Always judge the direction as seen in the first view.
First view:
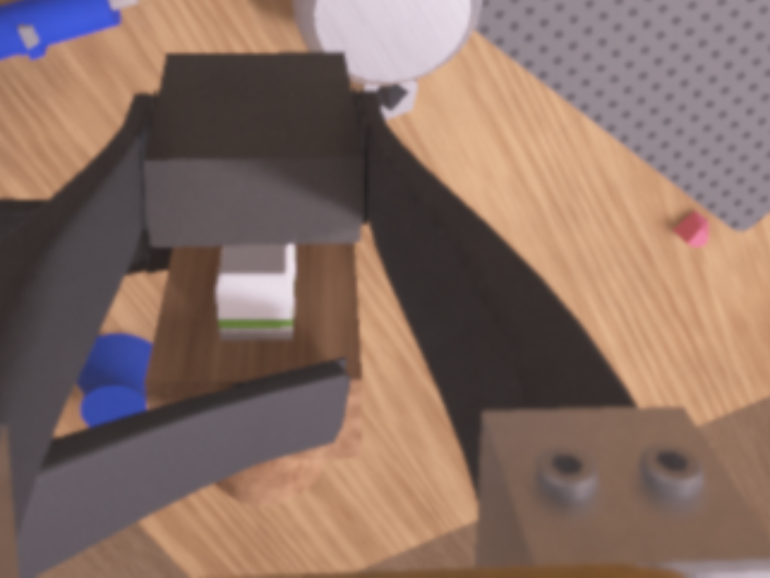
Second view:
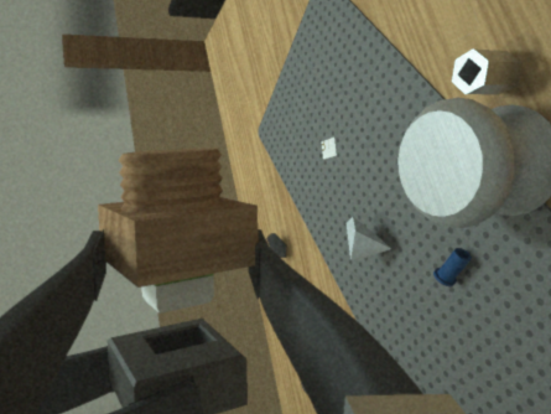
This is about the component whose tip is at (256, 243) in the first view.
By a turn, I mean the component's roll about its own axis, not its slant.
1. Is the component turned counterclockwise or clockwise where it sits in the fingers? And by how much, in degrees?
clockwise, 24.3°

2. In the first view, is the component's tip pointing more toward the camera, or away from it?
toward
